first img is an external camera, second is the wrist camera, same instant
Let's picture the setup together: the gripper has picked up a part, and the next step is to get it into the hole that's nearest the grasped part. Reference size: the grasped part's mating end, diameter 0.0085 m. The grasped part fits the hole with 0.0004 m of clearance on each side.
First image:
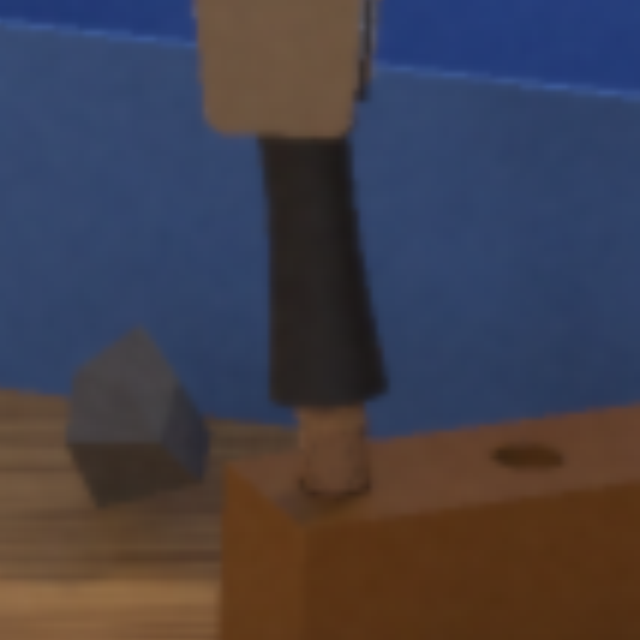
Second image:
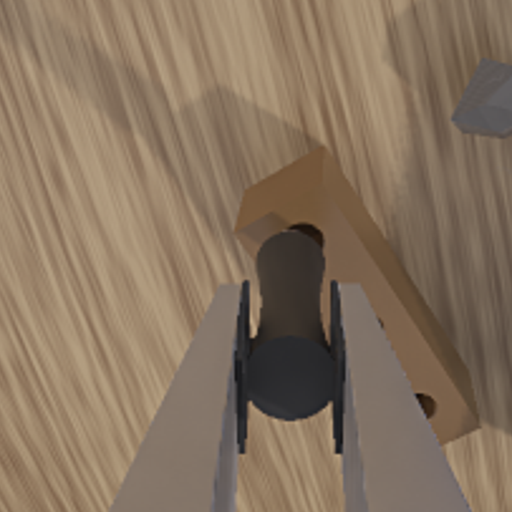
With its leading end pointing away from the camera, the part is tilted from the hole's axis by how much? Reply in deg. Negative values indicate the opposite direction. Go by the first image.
-4
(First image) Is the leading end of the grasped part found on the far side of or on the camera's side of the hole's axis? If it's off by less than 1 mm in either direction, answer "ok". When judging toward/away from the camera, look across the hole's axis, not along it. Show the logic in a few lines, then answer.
The first image: leading end at (338, 482), hole at (335, 482)
The second image: leading end at (290, 247), hole at (303, 242)
Let g be the gap along the axis, d the offset away from the first image's camera, and s the offset to the right in the first image
s ≈ 0.4 mm
In the first image it looks 0.1 mm out along the axis: 0.93 g + 0.38 d = 0.1
In the second image it looks -2.8 mm across the axis (right is positive): 0.98 d + 0.18 s = -2.8
Solving: g = 1.3 mm, d = -2.9 mm
So: Camera's side
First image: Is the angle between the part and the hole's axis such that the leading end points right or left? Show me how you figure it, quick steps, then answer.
Leading end at (338, 482)
30 mm back along its center line: (315, 252)
If it were straight, that would be at (348, 256)
The difference has a component of 33.3 px left
At about 8.13 px/mm, that's 33.3 / 8.13 = 4.1 mm
Its rear end leans asin(4.1 / 30) = 8° that way, so its leading end points right
So: Right
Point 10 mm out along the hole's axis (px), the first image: (338, 408)
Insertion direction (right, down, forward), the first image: [-0.02, 0.93, 0.36]
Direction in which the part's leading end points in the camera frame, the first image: [0.11, 0.95, 0.28]
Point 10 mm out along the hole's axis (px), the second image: (301, 262)
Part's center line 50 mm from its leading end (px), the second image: (290, 337)
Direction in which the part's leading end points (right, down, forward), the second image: [0.00, -0.37, 0.93]
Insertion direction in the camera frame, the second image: [0.05, -0.50, 0.87]
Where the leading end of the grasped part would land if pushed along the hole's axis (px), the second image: (290, 244)
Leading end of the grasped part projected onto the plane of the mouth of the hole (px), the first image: (337, 491)
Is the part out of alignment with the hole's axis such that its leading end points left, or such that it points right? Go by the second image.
Left
